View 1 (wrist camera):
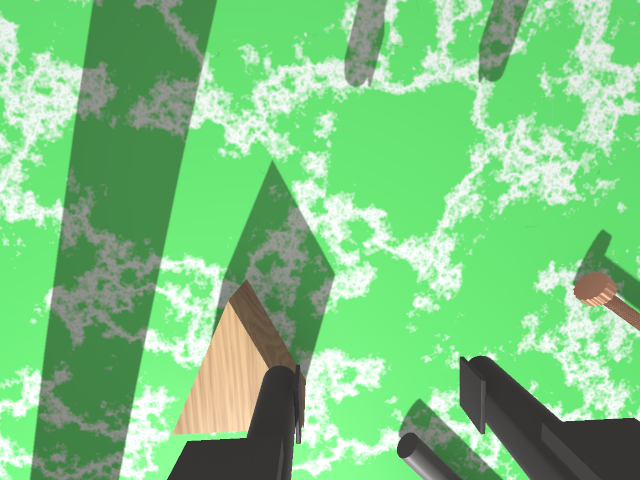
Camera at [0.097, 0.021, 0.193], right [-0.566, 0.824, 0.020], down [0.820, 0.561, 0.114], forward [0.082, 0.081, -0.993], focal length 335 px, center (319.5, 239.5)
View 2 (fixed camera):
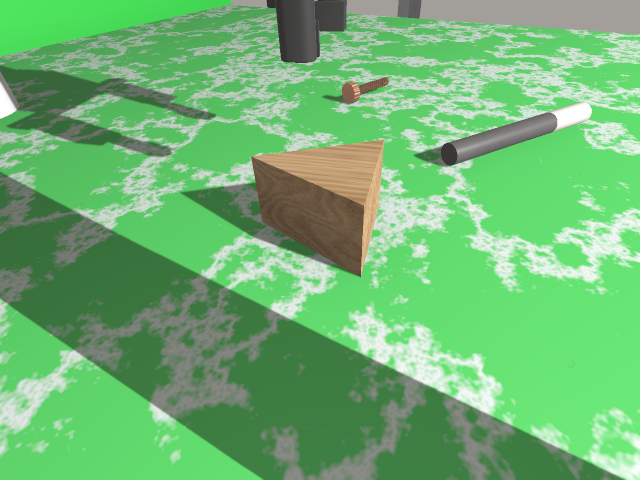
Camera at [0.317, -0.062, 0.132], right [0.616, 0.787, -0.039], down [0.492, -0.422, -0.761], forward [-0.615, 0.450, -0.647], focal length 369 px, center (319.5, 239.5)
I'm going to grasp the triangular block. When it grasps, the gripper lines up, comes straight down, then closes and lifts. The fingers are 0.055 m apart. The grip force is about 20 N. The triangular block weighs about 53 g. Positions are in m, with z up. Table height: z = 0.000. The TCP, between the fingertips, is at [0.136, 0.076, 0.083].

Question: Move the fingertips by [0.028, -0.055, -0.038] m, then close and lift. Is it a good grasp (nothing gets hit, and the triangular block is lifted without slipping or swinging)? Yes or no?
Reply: No

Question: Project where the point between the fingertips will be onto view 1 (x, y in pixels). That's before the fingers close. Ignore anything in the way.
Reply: [229, 323]

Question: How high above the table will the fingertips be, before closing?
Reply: 0.046 m

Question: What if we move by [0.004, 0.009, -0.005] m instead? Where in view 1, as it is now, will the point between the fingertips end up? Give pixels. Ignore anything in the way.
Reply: [391, 400]

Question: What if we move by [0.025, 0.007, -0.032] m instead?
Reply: [347, 397]
